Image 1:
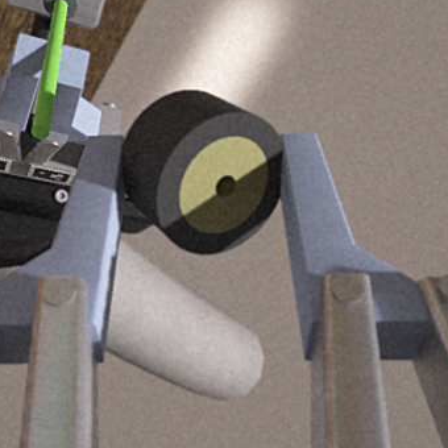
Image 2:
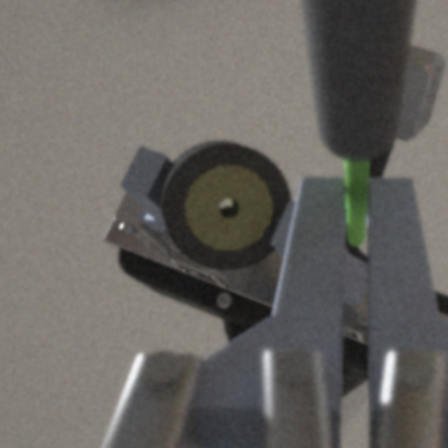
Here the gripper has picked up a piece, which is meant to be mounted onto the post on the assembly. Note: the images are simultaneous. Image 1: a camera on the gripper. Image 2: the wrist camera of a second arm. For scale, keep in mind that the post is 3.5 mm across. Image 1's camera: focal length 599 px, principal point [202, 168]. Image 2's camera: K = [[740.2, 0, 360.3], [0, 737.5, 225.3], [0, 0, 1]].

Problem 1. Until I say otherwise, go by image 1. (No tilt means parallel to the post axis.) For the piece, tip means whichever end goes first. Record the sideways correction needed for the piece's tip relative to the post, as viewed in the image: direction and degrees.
Right, 23°
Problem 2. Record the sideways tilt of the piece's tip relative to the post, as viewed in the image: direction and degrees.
Left, 23°
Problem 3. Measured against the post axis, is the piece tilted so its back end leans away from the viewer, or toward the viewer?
toward
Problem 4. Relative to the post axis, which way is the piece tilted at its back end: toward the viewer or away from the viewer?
toward
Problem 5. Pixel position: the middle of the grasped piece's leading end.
[180, 154]
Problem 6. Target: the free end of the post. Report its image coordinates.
[40, 134]
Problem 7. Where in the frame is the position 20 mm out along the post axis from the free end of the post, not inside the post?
[29, 203]
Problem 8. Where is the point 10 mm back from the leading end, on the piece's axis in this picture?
[206, 172]
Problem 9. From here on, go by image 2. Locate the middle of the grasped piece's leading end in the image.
[229, 208]
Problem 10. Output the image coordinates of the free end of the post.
[356, 238]
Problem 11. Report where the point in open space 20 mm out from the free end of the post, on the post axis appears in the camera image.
[356, 259]
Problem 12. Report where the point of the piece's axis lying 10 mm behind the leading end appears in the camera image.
[223, 202]
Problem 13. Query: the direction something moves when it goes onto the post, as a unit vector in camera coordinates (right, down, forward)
[0.01, -0.25, -0.97]
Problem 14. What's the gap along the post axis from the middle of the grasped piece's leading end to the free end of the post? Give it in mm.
6.7 mm
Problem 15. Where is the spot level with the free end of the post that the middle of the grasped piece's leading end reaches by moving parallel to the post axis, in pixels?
[224, 199]
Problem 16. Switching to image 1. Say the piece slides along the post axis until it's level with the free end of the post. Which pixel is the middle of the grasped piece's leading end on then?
[178, 134]
